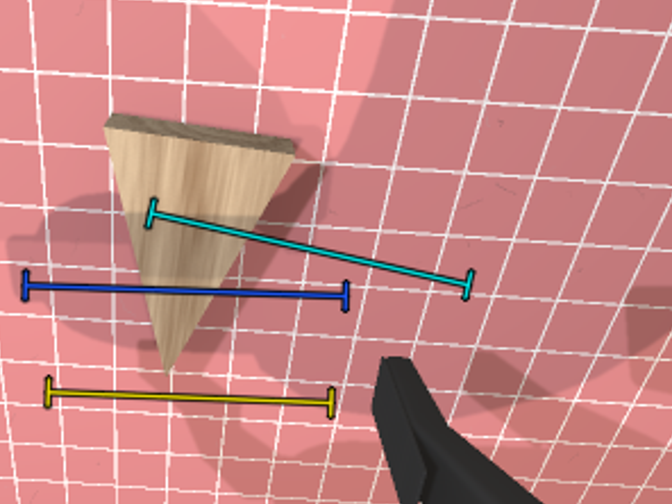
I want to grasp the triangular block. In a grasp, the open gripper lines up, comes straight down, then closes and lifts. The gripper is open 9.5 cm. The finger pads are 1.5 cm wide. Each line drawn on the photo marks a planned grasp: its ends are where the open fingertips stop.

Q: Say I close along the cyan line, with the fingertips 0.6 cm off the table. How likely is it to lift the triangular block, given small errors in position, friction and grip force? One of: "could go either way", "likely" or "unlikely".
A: unlikely
